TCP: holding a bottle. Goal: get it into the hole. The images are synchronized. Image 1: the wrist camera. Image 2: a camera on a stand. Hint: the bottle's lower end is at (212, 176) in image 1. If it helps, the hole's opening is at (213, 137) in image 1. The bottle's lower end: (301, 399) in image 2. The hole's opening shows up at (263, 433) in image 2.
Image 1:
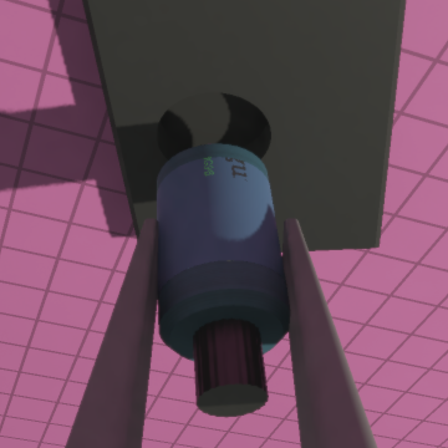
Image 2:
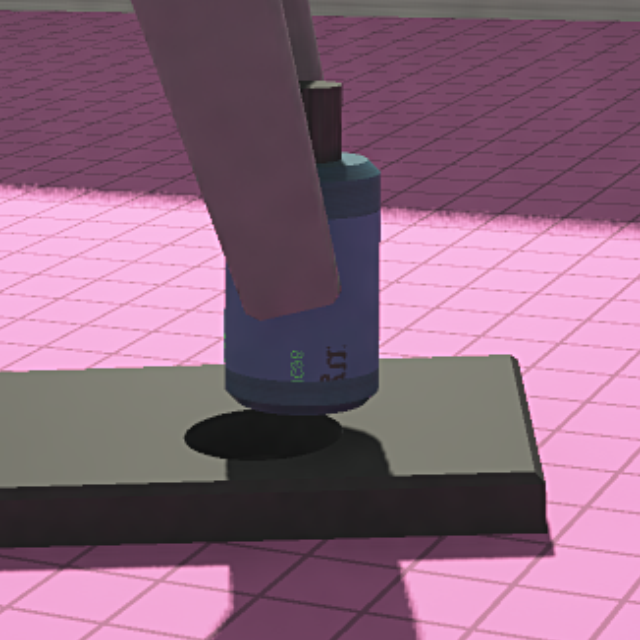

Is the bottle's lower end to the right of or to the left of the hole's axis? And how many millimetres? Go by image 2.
6.5 mm right
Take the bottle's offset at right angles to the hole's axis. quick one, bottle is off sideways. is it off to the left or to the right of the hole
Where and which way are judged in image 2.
to the right
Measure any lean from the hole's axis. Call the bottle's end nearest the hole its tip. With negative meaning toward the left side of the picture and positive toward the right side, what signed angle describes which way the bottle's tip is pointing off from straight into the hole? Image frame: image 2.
-3°
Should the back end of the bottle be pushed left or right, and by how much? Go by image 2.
Left, 3°
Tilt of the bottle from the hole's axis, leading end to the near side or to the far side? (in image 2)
near side
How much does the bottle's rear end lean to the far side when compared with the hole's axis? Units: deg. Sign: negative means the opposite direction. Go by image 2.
4
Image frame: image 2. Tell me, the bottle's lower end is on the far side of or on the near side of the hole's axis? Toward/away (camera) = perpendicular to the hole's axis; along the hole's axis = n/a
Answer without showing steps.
near side
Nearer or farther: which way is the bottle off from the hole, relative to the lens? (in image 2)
Nearer
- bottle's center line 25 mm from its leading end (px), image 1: (220, 270)
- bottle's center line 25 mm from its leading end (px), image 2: (302, 247)
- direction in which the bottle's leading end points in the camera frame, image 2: [0.00, 0.99, 0.12]
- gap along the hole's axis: 5.9 mm
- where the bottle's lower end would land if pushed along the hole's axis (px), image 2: (303, 434)
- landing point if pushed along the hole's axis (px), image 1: (212, 157)
